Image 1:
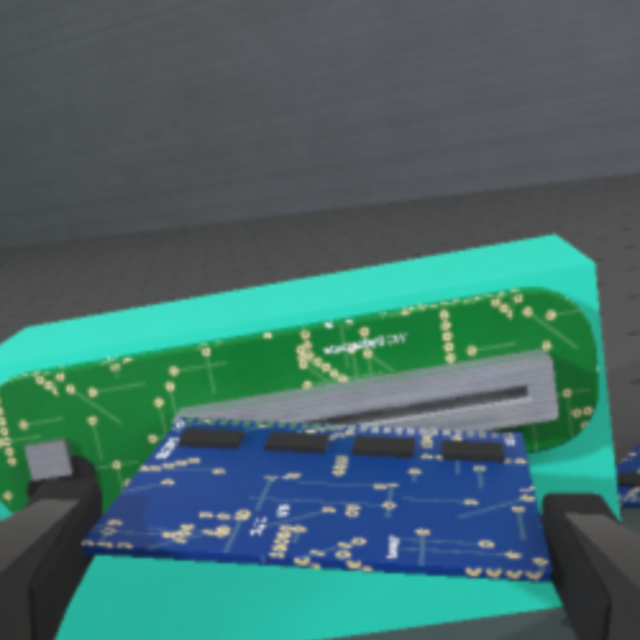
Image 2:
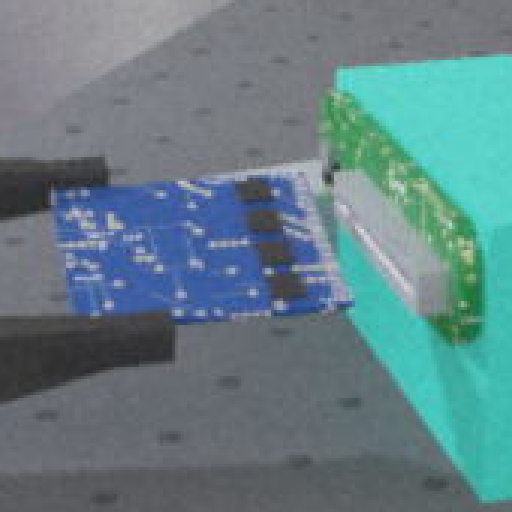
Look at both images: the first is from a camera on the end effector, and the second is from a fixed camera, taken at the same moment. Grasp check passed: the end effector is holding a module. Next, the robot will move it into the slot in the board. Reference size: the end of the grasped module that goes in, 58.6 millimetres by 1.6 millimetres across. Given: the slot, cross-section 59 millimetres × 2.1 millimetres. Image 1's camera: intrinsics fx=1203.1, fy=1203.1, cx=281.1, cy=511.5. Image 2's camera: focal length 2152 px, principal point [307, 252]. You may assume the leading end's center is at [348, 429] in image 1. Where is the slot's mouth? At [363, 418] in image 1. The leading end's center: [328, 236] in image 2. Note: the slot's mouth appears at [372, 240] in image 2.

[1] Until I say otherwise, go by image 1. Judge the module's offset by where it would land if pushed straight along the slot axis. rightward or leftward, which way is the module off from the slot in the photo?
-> leftward
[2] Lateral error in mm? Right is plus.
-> -2.5 mm
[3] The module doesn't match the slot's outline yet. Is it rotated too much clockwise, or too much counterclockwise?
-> It's rotated too much clockwise.
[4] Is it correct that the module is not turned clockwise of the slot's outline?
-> No
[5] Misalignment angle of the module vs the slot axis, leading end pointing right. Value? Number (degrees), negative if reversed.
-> 3
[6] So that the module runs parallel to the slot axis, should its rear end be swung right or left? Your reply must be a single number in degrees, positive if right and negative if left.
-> 3
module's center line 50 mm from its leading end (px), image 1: [320, 529]
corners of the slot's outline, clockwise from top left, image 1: [205, 438], [525, 386], [526, 398], [207, 449]
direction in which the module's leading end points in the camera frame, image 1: [0.13, -0.33, 0.93]
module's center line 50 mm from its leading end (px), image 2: [114, 254]
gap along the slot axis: 10.1 mm
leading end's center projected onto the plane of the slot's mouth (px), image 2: [369, 232]
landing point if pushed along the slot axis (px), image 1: [349, 414]
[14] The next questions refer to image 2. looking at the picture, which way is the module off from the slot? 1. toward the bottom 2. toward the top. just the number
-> 2
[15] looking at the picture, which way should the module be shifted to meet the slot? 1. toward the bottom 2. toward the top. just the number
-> 1
